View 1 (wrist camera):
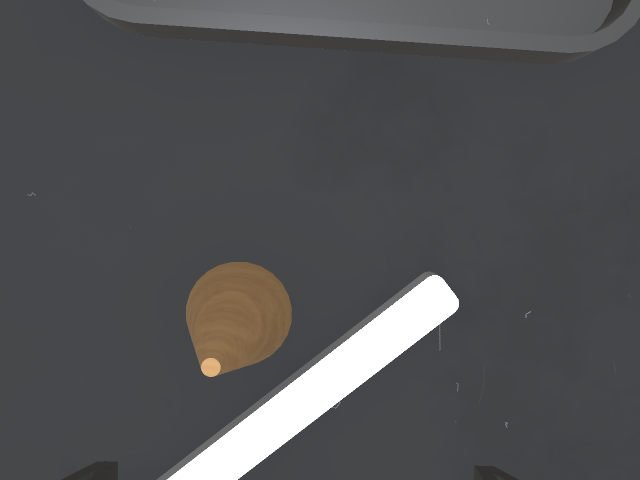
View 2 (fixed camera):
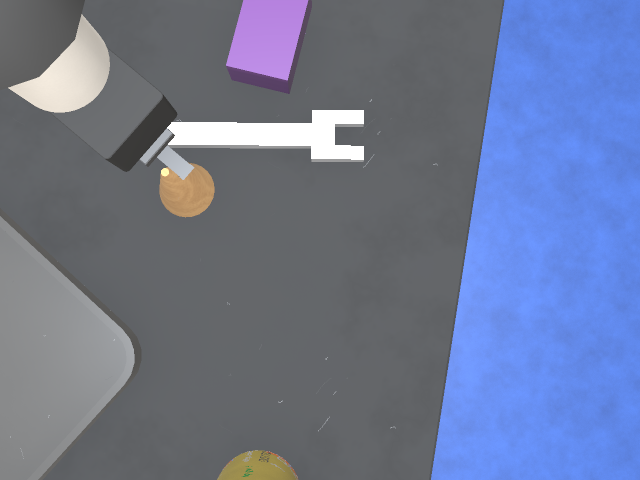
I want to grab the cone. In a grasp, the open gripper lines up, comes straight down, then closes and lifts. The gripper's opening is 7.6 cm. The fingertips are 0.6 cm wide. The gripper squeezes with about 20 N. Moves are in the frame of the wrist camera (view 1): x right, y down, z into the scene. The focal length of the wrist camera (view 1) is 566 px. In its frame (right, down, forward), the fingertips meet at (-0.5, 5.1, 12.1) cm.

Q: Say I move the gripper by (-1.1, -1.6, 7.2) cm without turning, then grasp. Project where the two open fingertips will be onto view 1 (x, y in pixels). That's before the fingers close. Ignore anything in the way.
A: (160, 338) and (383, 342)

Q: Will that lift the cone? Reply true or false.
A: true

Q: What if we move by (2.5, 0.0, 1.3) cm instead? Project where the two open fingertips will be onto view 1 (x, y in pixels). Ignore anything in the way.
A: (245, 451) and (564, 455)

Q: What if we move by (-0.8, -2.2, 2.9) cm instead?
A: (125, 347) and (412, 352)

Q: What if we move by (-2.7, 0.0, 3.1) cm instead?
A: (58, 426) and (342, 429)

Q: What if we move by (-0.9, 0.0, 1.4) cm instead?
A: (102, 449) and (421, 453)
